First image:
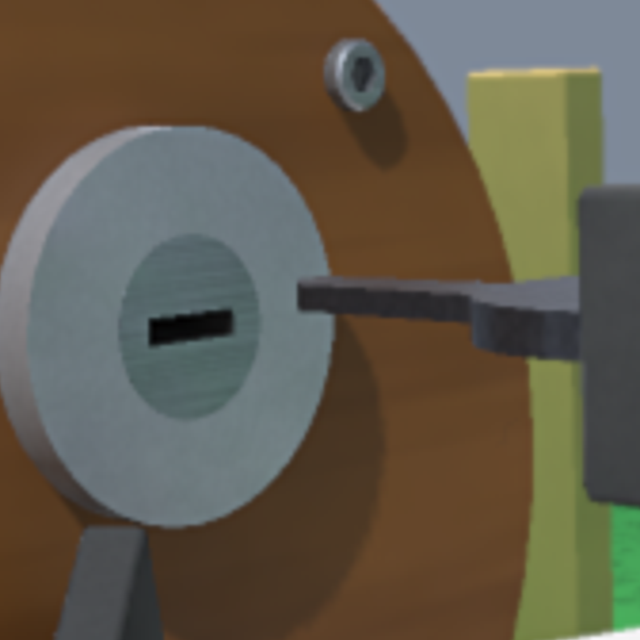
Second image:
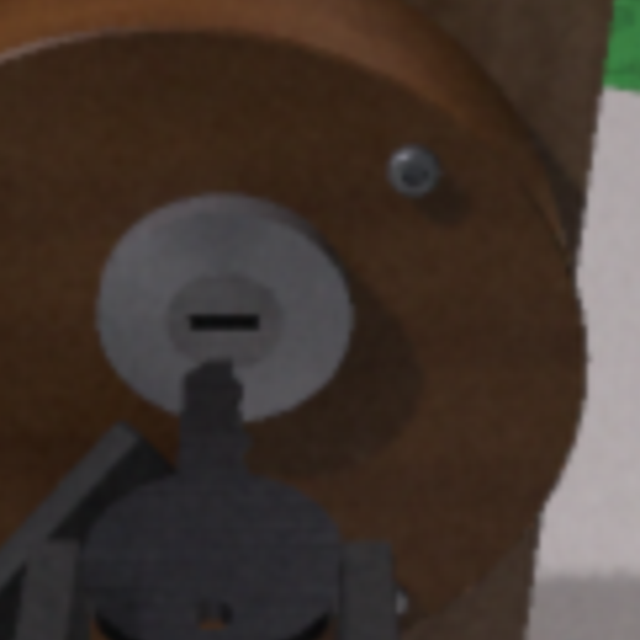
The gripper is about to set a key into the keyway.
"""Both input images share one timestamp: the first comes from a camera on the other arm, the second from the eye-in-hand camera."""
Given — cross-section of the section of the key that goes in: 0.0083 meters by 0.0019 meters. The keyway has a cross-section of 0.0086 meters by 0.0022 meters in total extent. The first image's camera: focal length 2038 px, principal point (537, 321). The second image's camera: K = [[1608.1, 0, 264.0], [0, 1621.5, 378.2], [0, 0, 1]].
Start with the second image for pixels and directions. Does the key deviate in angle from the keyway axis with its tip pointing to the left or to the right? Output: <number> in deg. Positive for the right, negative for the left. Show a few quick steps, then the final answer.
Tip at (221, 365)
30 mm back along its center line: (214, 549)
If it were straight, that would be at (214, 549)
The difference has a component of 0.0 px to the left
At about 10.15 px/mm, that's 0.0 / 10.15 = 0.0 mm
Its back end leans asin(0.0 / 30) = 0° that way
So: 0

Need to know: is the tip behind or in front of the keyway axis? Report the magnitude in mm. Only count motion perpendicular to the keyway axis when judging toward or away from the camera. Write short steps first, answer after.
The second image: tip at (221, 365), keyway at (224, 322)
The first image: tip at (310, 290), keyway at (191, 327)
Let g be the gap along the axis, d the offset away from the second image's camera, and s the offset to the right in the second image
s ≈ -0.2 mm
In the second image it looks 4.9 mm out along the axis: 0.58 g + 0.82 d = 4.9
In the first image it looks -3.4 mm across the axis (down is positive): 0.99 d - 0.12 s = -3.4
Solving: g = 13.3 mm, d = -3.5 mm
So: 3.5 mm in front
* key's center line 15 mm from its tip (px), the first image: (464, 300)
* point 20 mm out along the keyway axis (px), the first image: (379, 342)
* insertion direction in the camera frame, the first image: [-0.77, -0.05, 0.63]
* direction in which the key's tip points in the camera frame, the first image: [-0.77, -0.05, 0.63]
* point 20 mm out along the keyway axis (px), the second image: (221, 427)
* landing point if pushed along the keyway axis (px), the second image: (223, 298)
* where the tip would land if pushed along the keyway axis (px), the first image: (189, 282)
